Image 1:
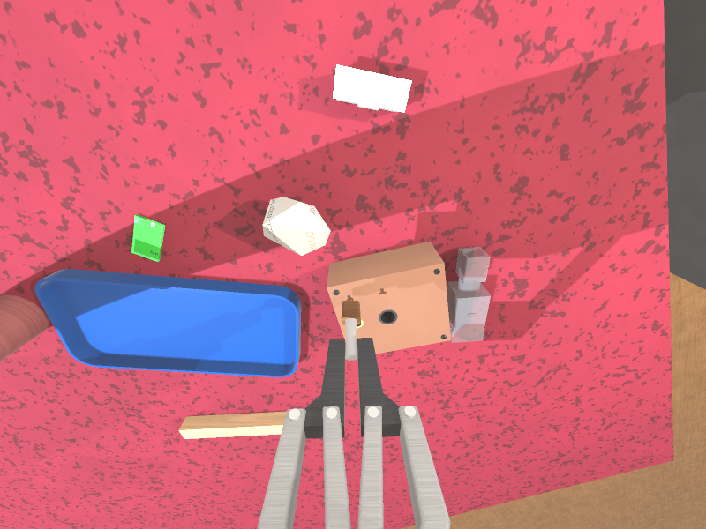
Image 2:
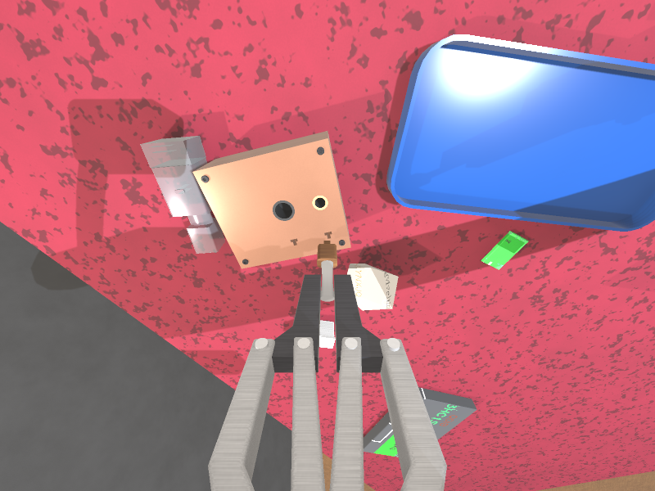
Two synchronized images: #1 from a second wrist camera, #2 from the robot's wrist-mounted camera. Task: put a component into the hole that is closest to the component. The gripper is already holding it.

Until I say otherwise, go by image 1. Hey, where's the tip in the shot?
(350, 299)

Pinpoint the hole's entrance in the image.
(349, 298)

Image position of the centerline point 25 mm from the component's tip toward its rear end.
(351, 323)

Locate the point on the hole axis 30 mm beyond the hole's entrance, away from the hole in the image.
(349, 326)

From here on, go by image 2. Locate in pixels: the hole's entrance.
(328, 235)

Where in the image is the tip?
(327, 243)

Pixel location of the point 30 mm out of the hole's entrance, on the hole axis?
(328, 260)

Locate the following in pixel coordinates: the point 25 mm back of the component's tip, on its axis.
(327, 265)

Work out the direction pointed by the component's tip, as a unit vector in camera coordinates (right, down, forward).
[-0.01, -0.53, 0.85]

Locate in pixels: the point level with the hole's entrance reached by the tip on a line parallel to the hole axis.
(327, 239)

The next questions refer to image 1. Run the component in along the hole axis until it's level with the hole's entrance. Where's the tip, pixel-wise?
(350, 294)

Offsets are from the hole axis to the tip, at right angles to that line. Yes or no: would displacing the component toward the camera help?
No

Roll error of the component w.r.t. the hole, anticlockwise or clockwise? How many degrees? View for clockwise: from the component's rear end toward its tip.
Unclear from this view: probably between 25 degrees clockwise and 17 degrees anticlockwise. I'd look again from closer, or from another side.

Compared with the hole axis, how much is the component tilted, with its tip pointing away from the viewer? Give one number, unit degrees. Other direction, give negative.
1

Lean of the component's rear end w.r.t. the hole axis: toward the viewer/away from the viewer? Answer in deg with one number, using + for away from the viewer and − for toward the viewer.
-1

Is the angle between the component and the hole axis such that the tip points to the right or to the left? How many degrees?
0 degrees

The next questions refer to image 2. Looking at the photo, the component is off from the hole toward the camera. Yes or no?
No

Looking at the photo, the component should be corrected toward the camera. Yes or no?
Yes
